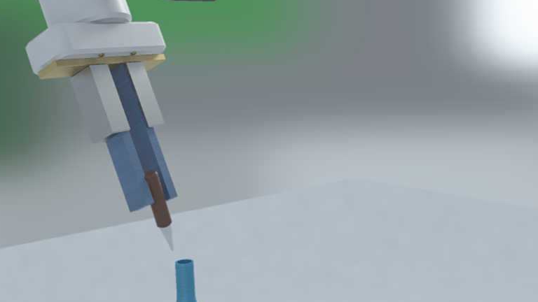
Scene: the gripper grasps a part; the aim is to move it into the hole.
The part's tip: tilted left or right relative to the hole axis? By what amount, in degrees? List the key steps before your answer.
Tip at (172, 250)
50 mm back along its center line: (156, 196)
If it were straight, that would be at (169, 190)
The difference has a component of 13.4 px left
At about 1.26 px/mm, that's 13.4 / 1.26 = 10.6 mm
Its top leans asin(10.6 / 50) = 12° that way, so its tip points right
So: right, 12°
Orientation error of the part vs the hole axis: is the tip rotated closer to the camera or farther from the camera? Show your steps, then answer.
If it were straight, the part would be seen about 75° from end-on
It's seen about 62° from end-on
Its top leans 75 - 62 = 13° closer to the camera, so its tip points farther from the camera
So: farther
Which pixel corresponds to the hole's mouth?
(184, 261)
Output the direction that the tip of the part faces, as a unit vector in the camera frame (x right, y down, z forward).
[0.21, 0.91, 0.35]
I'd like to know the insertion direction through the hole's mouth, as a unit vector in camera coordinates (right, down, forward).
[0.04, 0.99, 0.09]
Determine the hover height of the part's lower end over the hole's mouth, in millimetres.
0.5 mm
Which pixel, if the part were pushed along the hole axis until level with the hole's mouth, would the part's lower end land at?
(172, 250)
